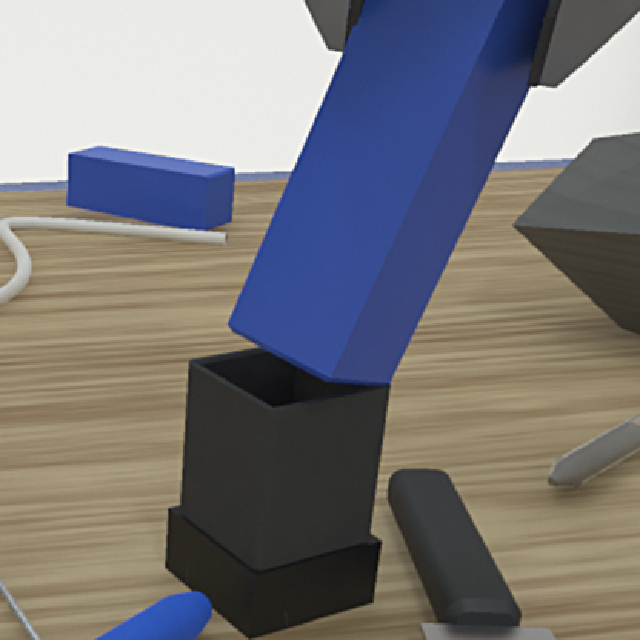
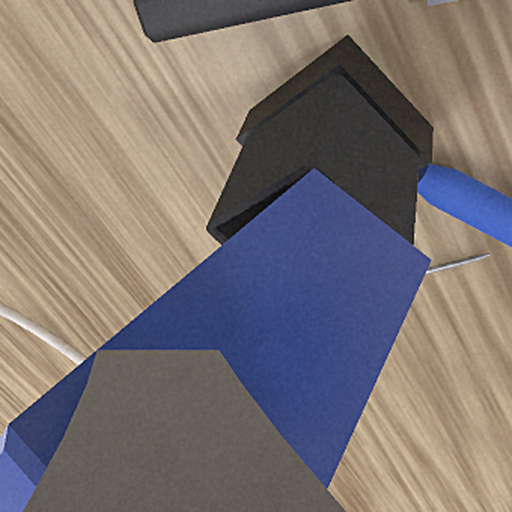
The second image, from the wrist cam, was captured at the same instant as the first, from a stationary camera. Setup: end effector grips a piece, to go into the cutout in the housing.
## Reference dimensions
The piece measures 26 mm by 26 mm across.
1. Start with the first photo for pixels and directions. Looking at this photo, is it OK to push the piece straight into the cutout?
No. Tilt the piece's rear end 18° left and 10° towards the camera, pivoting on its tip. Roll it 18° clockwise, as seen from its rear end. Shift the piece 3.7 mm left and 6.2 mm away from the camera. Then push it straight in.
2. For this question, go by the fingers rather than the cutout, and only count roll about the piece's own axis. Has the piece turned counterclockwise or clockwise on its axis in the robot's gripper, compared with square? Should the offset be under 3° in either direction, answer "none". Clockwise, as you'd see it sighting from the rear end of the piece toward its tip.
Clockwise
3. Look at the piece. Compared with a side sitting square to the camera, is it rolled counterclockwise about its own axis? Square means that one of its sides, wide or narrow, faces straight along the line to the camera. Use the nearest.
No
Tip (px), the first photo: x=307, y=359
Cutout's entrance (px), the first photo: x=287, y=372
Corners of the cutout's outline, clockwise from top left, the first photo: x=197, y=362, x=299, y=343, x=381, y=383, x=274, y=406
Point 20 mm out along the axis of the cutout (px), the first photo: x=296, y=282
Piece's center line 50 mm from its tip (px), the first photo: x=413, y=123
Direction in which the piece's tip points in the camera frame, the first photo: [-0.34, 0.89, 0.31]
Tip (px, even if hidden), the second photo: x=329, y=254
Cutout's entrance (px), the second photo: x=302, y=245
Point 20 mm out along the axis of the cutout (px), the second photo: x=283, y=315
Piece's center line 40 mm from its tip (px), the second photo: x=243, y=361
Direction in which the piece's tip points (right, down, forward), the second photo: [0.59, -0.35, 0.73]
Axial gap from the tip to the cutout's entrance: 5.7 mm
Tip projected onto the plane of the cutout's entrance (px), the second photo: x=333, y=235
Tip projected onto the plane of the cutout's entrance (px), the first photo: x=304, y=384
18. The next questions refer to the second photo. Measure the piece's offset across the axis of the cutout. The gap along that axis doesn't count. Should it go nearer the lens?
No
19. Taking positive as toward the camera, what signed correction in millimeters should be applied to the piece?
-4.7 mm
